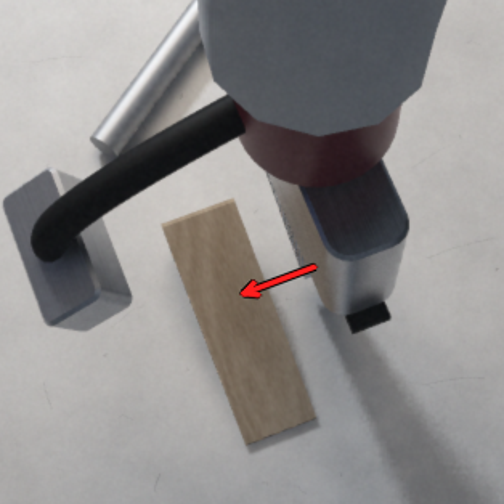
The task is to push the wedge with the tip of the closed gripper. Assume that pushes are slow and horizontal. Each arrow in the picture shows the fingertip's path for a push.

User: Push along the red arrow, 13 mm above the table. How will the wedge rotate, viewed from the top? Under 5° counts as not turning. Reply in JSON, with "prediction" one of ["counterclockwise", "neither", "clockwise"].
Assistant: {"prediction": "neither"}
